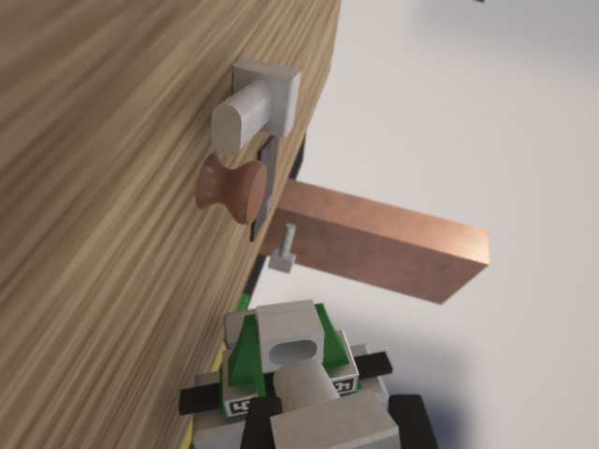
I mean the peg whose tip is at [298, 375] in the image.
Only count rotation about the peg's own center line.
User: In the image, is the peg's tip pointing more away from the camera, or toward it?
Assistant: Away
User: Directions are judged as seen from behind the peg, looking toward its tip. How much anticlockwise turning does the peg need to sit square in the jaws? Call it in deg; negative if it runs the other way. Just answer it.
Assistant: -5
